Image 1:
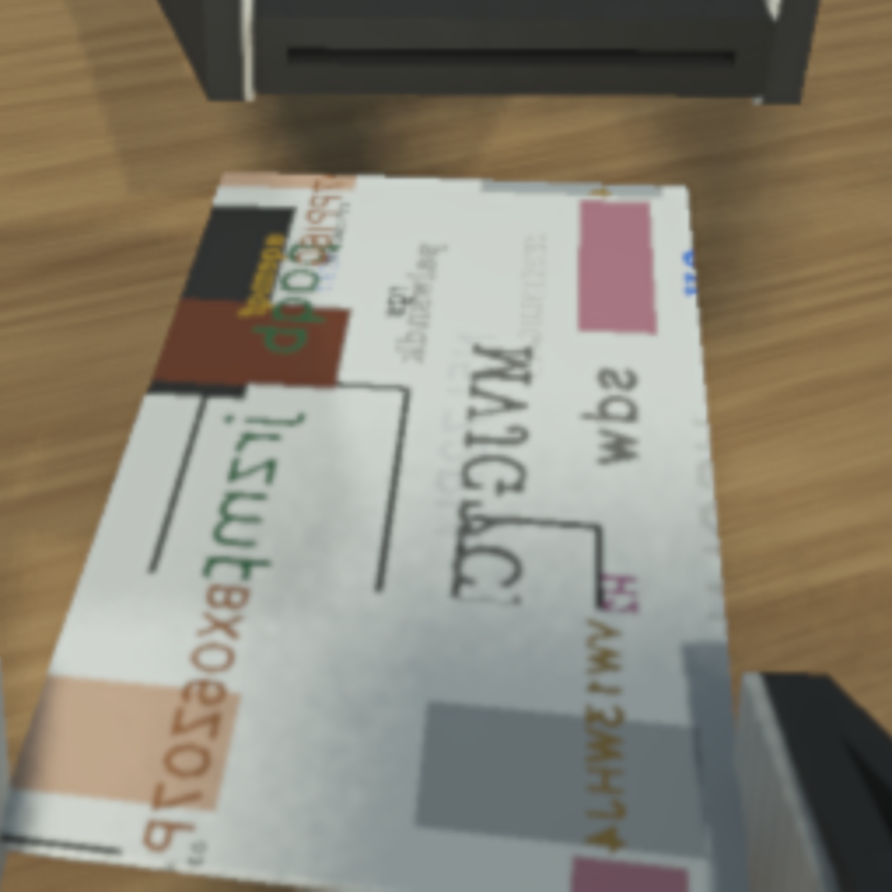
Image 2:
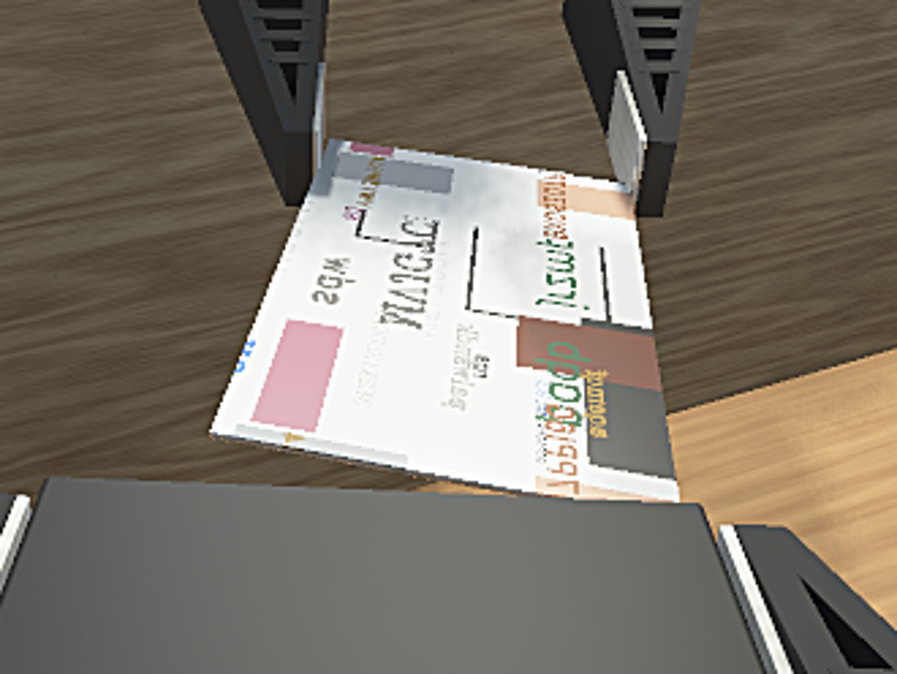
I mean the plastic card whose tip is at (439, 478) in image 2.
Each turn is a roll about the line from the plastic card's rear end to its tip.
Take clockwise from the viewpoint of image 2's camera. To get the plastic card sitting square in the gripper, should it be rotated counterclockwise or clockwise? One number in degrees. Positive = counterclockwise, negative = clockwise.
3.9

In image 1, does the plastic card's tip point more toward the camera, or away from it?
away

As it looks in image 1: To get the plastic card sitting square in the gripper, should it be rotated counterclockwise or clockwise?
clockwise

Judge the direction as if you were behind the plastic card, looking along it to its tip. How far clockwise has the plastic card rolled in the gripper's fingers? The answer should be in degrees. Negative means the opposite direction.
-3.9

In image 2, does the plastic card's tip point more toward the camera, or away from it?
toward
